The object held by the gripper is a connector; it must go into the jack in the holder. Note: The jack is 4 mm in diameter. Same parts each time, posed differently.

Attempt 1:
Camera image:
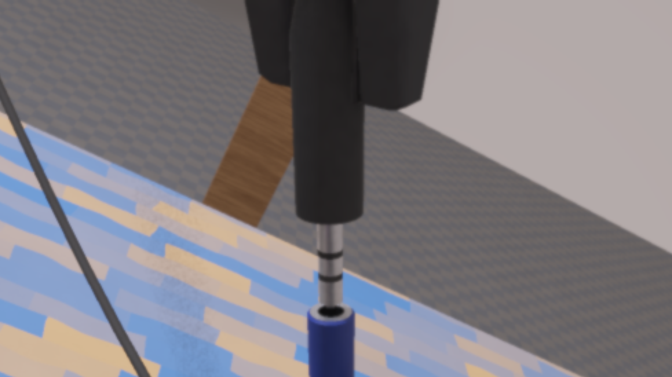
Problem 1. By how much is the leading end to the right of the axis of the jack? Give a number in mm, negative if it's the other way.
0

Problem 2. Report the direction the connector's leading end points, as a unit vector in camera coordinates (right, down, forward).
[0.01, 0.84, 0.54]

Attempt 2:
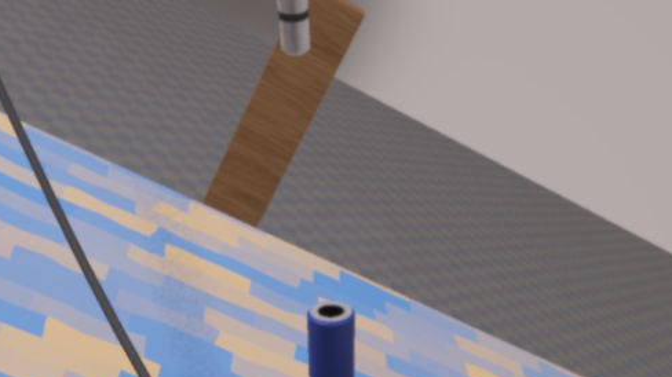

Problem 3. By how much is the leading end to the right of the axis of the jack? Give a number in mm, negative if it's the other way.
-4

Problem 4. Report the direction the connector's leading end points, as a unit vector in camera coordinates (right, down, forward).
[0.04, 0.72, 0.69]

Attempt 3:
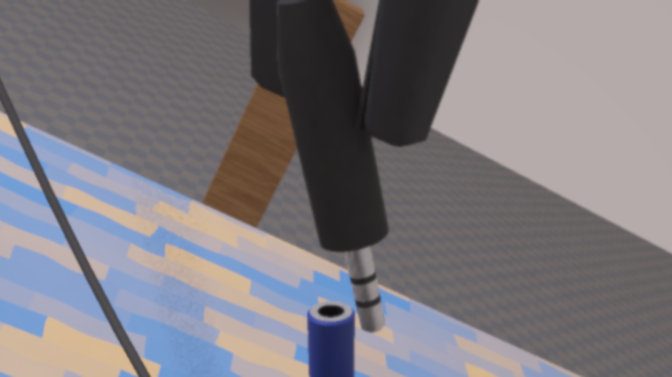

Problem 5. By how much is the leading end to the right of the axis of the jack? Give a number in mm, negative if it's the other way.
6

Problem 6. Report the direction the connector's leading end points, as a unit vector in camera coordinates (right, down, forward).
[0.21, 0.83, 0.52]
